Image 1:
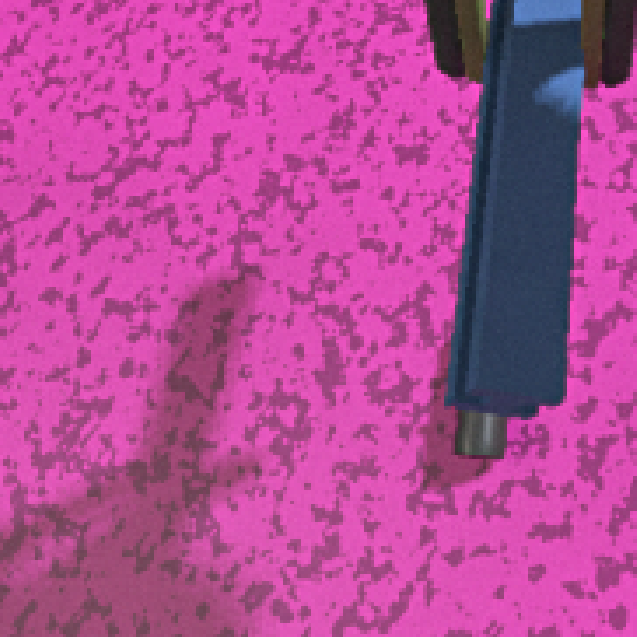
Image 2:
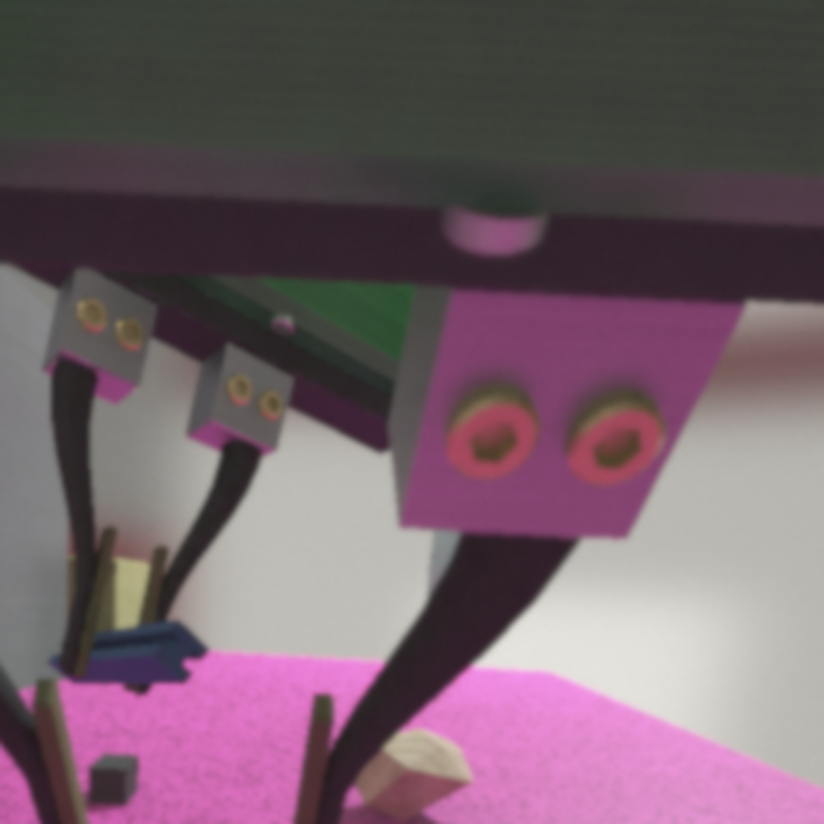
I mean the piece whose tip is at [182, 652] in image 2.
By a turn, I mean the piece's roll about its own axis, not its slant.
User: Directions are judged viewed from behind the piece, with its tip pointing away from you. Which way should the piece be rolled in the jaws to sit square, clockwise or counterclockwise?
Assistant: Clockwise
